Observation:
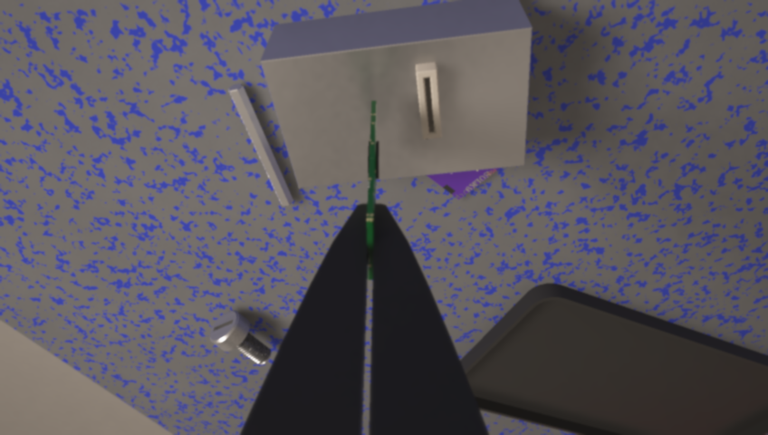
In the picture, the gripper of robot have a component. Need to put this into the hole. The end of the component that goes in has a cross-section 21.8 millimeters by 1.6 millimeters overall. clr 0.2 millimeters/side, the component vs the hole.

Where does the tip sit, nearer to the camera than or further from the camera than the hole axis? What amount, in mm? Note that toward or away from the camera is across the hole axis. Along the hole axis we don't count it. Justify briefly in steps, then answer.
Tip at [374, 127], hole at [429, 106]
Gap along the axis ≈ 3.3 mm
Pushed straight in, it lands at [374, 123]
Its miss has a component of 14.2 px further from the camera
Scale that way ≈ 2.42 px/mm
Offset = 14.2 / 2.42 = 5.9 mm
Answer: Further, 5.9 mm
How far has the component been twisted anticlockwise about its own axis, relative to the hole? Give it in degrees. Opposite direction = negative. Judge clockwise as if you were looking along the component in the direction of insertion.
-8
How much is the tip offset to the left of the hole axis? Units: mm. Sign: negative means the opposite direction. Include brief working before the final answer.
Tip at [374, 127], hole at [429, 106]
Gap along the axis ≈ 3.3 mm
Pushed straight in, it lands at [374, 123]
Its miss has a component of 55.7 px to the left
Scale that way ≈ 2.77 px/mm
Offset = 55.7 / 2.77 = 20.1 mm
Answer: 20.1
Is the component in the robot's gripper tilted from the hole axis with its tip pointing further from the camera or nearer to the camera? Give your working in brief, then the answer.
If it were straight, the component would be seen about 32° from end-on
It's seen about 29° from end-on
Its tail end leans 32 - 29 = 3° nearer to the camera, so its tip points further from the camera
Answer: Further
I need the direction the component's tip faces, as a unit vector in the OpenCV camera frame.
[0.00, -0.62, 0.78]
